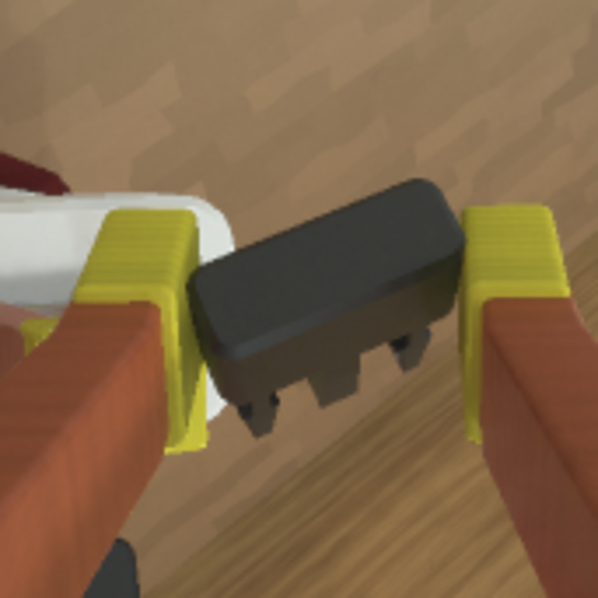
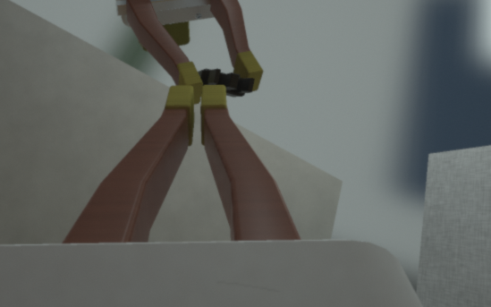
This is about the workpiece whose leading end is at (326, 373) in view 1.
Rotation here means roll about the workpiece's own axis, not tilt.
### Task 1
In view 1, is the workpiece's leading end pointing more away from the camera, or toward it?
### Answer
away

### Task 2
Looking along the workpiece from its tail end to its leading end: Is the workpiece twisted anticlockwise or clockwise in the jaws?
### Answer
anticlockwise

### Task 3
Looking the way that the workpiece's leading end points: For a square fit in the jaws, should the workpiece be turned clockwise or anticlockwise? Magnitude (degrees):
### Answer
25.1° clockwise
